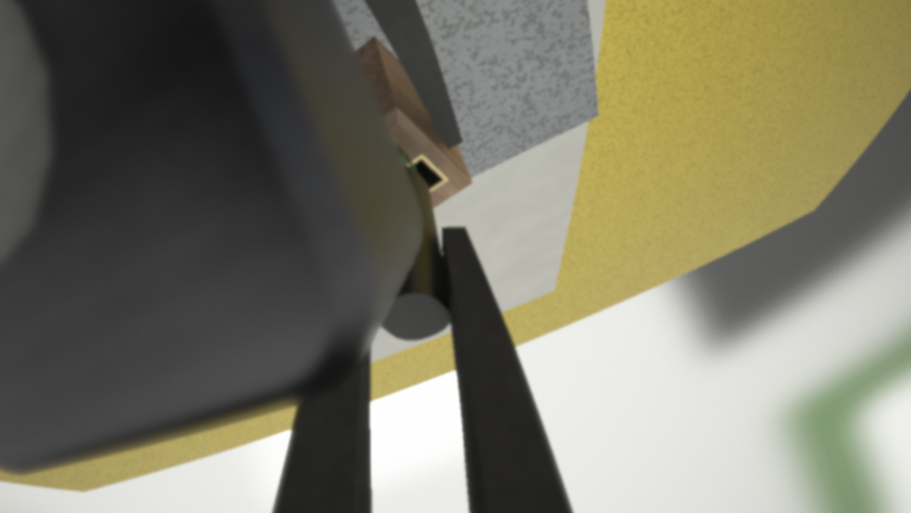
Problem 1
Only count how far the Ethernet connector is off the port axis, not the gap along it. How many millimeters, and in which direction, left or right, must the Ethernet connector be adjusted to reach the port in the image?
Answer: 6.7 mm, right
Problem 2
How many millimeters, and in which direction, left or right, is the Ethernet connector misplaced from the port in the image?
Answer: 6.7 mm, left
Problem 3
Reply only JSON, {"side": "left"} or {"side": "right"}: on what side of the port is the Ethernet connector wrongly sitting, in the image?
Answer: {"side": "left"}
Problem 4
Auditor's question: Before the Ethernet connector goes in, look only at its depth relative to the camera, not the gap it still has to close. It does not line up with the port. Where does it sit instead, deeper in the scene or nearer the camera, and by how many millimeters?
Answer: Nearer the camera, 11.1 mm
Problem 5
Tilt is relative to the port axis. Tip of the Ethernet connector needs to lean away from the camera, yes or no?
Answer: No
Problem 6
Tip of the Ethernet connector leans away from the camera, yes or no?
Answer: Yes
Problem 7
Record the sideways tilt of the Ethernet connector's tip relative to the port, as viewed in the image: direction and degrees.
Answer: Right, 4.2°
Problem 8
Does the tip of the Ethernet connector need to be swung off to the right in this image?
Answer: No.
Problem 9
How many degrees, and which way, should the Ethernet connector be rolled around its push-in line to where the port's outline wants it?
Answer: 5.1° counterclockwise.
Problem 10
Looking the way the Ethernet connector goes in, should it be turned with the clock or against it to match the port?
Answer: Against it
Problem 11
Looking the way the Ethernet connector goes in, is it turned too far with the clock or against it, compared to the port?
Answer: With it
